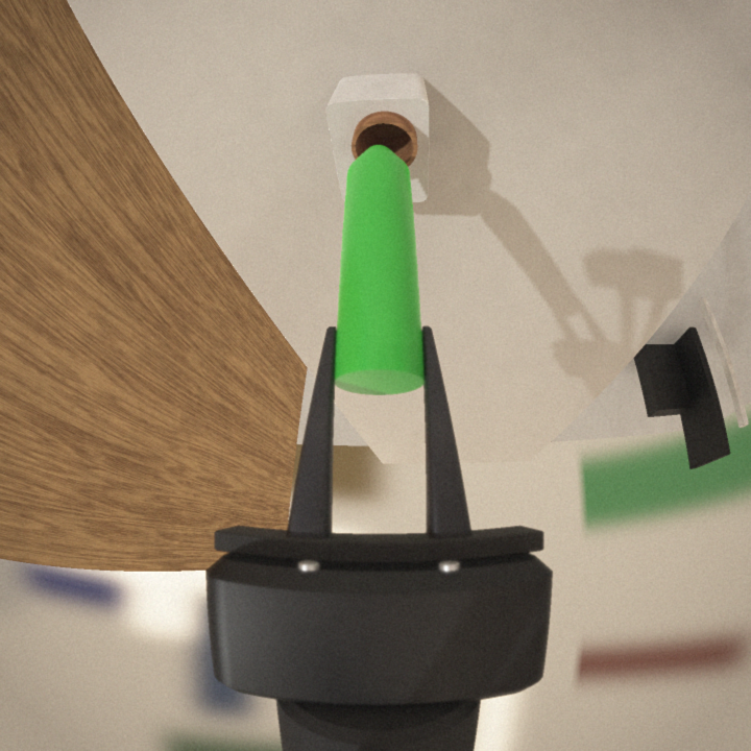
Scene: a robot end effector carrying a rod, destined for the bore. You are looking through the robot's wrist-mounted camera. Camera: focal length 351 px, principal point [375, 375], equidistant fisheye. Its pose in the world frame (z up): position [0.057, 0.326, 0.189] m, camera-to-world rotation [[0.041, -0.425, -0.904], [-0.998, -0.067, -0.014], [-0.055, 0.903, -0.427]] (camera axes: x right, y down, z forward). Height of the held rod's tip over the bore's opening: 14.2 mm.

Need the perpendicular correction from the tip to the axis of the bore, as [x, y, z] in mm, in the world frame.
[-3.2, -2.4, 0.0]

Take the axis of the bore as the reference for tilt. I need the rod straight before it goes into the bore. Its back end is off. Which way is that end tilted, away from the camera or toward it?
Away from the camera.

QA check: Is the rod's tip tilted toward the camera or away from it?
The tip is tilted 7° toward the camera.

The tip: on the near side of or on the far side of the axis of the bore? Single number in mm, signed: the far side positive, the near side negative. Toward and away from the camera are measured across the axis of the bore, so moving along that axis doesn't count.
-3.1

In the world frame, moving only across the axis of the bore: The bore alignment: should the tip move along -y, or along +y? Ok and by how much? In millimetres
-y, 2.4 mm

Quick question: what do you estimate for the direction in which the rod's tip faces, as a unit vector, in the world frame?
[0.13, 0.06, -0.99]

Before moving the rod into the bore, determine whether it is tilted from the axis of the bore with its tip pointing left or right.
left

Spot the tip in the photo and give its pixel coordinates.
[378, 155]

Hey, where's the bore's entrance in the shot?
[384, 148]

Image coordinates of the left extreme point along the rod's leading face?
[365, 154]

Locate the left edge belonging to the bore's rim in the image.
[355, 146]

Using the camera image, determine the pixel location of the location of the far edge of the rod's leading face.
[377, 165]

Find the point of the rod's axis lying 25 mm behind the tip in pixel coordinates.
[378, 188]

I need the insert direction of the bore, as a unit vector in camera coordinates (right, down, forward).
[0.06, -0.90, 0.43]

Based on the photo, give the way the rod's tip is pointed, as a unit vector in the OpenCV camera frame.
[0.00, -0.95, 0.30]

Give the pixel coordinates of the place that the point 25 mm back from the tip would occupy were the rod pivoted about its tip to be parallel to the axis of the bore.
[375, 182]

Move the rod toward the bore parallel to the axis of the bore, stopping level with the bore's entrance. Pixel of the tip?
[379, 142]
